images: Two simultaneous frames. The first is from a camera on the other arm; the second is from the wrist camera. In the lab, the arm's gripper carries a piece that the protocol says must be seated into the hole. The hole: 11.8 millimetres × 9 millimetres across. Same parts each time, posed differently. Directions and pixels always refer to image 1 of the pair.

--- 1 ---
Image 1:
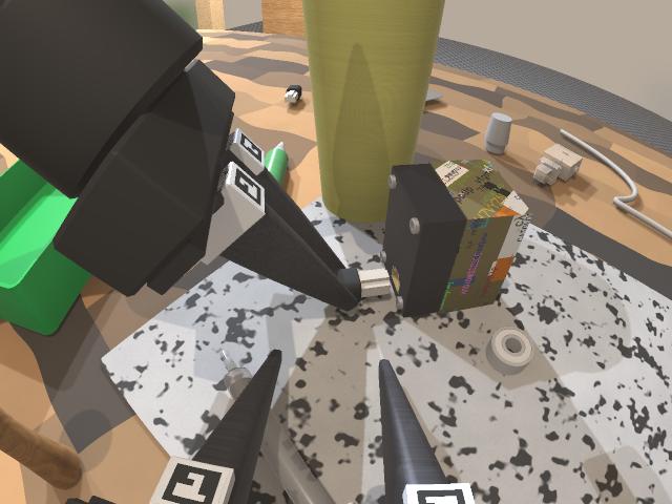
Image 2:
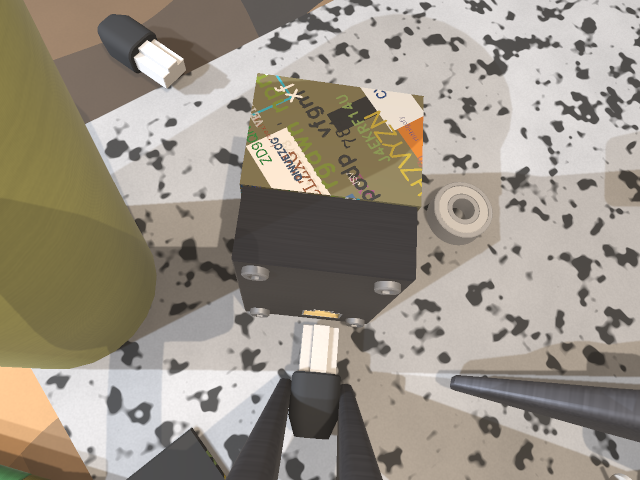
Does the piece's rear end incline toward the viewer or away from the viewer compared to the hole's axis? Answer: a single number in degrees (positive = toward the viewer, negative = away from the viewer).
0

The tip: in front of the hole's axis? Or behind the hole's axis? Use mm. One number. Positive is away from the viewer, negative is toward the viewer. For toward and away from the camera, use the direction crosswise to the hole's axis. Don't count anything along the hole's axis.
0

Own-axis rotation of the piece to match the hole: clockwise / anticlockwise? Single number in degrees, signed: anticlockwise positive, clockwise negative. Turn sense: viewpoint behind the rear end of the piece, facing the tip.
0

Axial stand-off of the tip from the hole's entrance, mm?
4 mm

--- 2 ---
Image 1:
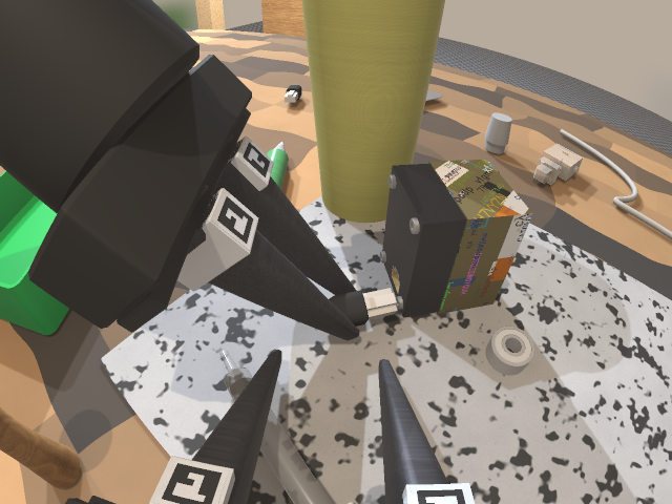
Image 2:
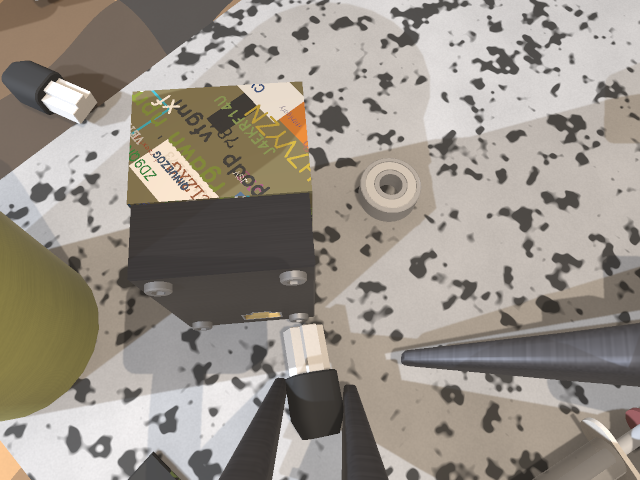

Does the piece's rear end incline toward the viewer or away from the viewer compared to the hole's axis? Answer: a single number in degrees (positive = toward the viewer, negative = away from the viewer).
3

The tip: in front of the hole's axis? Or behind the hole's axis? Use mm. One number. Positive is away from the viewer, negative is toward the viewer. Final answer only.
-8

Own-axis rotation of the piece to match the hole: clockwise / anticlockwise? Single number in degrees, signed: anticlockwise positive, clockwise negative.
23

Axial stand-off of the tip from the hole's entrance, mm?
5 mm

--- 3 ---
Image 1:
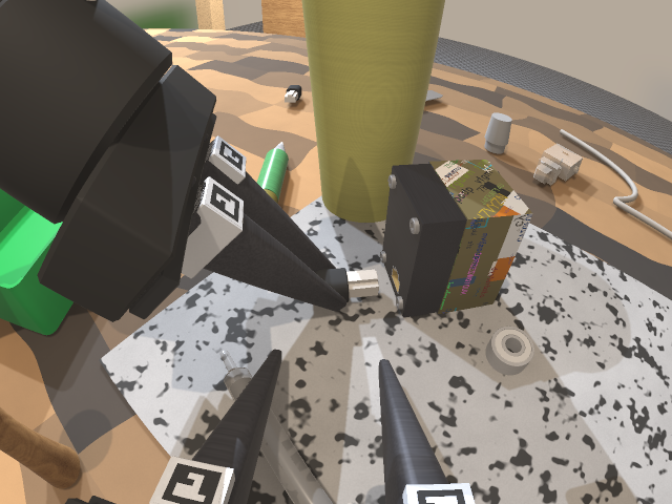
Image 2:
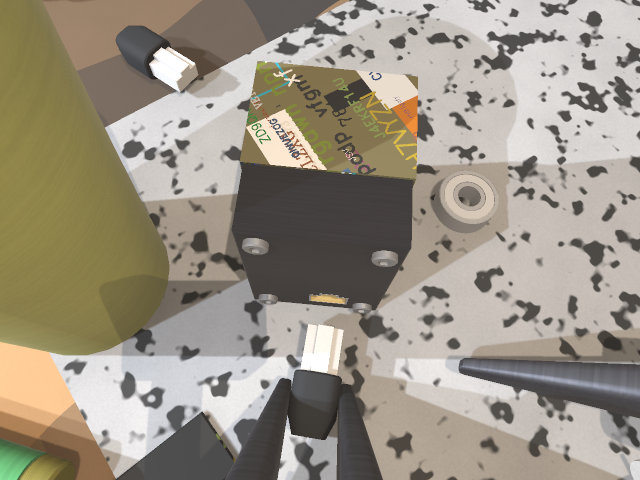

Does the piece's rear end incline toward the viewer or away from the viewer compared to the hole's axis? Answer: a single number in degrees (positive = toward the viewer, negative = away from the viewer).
-4

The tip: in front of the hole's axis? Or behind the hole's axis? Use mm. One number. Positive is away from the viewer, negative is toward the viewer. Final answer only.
0

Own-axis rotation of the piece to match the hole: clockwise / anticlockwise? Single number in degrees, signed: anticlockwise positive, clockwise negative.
0

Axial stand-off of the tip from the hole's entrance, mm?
10 mm

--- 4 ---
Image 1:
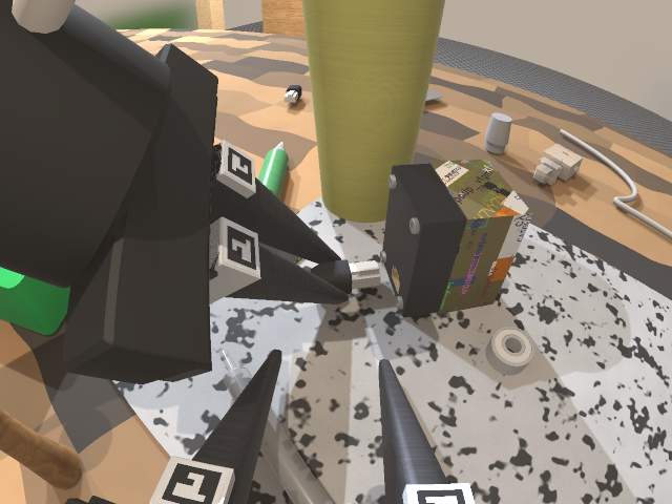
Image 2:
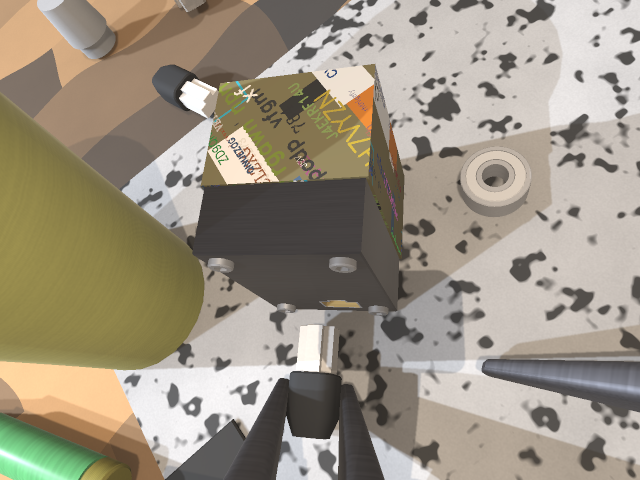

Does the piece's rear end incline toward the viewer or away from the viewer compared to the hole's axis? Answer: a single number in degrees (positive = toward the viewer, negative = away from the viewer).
0

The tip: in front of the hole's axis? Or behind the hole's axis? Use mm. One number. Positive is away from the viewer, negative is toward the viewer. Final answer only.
4

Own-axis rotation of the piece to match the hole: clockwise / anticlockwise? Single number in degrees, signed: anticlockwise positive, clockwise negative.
-1

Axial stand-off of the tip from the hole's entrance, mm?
8 mm

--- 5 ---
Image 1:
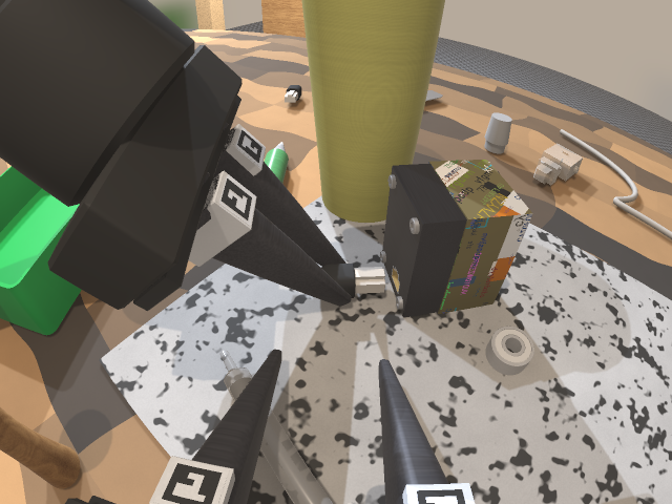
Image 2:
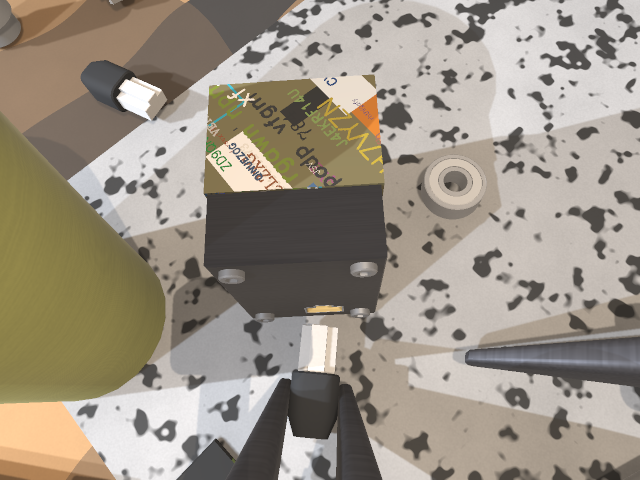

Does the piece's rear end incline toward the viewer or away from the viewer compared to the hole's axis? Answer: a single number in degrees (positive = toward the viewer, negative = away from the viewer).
-5

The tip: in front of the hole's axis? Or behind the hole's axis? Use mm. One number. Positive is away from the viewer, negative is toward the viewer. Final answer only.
1

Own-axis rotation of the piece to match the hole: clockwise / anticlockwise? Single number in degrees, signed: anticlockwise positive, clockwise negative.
1

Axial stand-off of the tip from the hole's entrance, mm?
6 mm

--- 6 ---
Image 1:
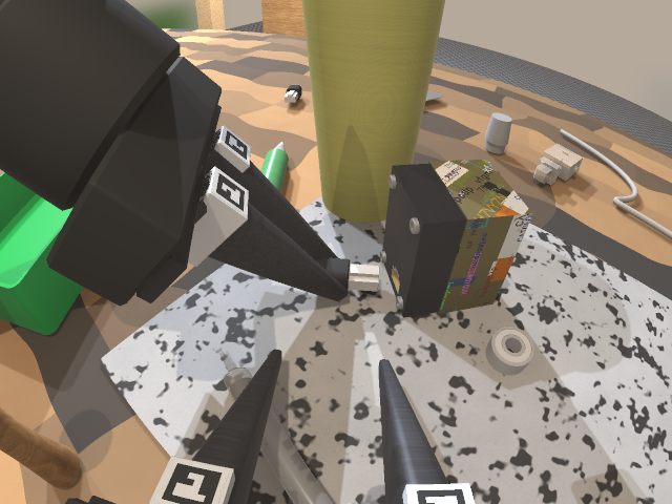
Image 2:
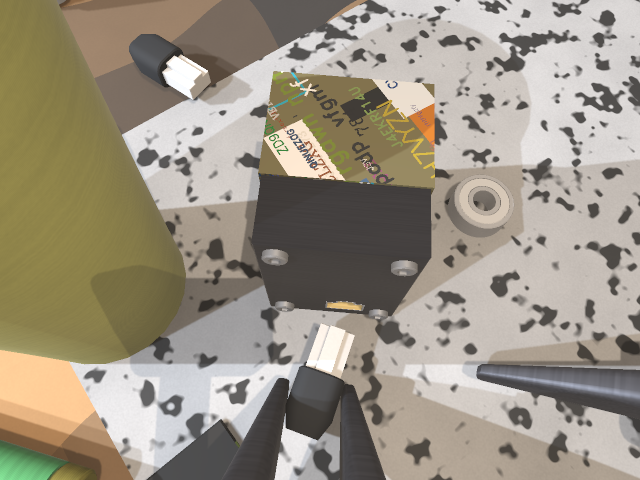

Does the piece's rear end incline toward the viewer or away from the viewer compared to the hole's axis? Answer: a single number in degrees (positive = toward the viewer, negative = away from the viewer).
-10

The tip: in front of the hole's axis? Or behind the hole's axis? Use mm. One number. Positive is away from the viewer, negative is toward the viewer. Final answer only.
1

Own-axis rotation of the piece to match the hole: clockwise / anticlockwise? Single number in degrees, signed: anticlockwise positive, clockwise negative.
0

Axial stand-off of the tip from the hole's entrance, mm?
9 mm
